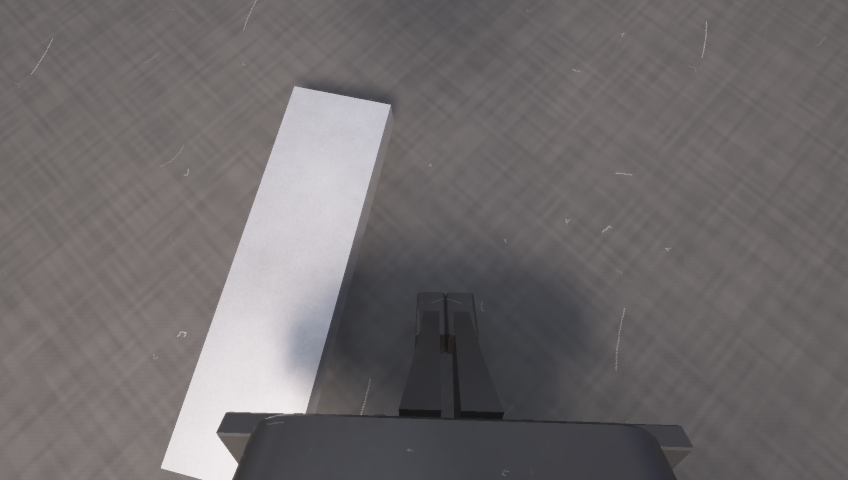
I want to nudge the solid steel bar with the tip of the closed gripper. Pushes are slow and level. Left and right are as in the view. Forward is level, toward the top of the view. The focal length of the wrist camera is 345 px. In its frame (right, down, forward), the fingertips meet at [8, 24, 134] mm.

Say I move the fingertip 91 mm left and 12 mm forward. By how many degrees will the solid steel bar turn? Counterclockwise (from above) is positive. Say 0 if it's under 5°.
-39

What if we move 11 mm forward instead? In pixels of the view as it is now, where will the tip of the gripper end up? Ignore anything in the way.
[444, 273]

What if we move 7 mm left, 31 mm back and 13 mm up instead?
[428, 393]
